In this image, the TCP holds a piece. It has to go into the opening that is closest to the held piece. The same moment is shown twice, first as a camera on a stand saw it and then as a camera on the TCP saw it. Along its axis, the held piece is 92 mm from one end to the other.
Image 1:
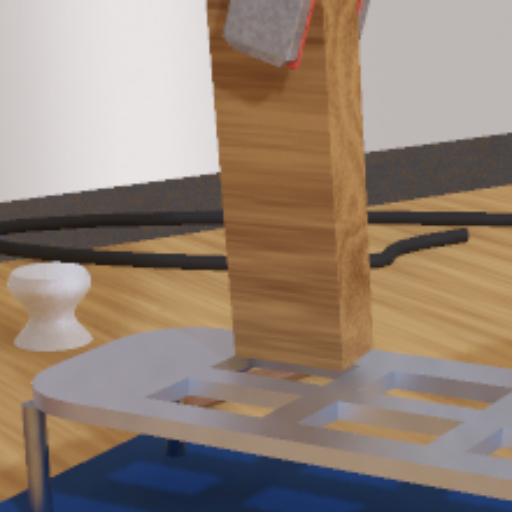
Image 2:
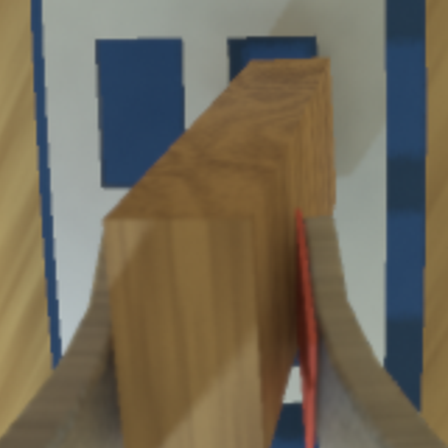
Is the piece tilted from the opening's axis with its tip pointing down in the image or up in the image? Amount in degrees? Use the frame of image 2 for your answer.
0°
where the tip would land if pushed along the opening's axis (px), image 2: (294, 127)
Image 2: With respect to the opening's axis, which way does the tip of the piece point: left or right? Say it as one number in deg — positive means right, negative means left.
5
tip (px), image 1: (304, 352)
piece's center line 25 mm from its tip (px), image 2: (276, 167)
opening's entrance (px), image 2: (273, 113)
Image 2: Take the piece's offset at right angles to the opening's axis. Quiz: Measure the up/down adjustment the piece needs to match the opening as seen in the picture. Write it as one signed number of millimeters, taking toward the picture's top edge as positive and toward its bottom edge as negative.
+2.5 mm
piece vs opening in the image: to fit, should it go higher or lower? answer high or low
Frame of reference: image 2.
high
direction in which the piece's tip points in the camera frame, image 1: [0.08, 0.89, 0.45]
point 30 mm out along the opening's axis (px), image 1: (281, 227)
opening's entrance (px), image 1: (284, 366)
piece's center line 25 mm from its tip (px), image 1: (296, 239)
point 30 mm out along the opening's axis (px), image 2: (266, 154)
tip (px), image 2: (294, 130)
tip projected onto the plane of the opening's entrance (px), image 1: (304, 363)
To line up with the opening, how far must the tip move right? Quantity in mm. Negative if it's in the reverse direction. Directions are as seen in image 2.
-3.8
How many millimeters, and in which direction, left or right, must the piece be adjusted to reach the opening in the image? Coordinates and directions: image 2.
3.8 mm, left
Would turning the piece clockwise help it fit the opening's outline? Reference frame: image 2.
Yes.
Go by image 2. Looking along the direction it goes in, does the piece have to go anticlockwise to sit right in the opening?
No
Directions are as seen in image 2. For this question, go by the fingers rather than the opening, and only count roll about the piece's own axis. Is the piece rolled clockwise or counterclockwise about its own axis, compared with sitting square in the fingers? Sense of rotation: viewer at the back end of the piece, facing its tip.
counterclockwise
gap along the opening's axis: 2.6 mm
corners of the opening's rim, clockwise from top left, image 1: (208, 367), (249, 349), (360, 365), (322, 385)
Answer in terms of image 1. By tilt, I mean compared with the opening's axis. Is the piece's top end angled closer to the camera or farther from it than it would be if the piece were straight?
It's angled closer to the camera.
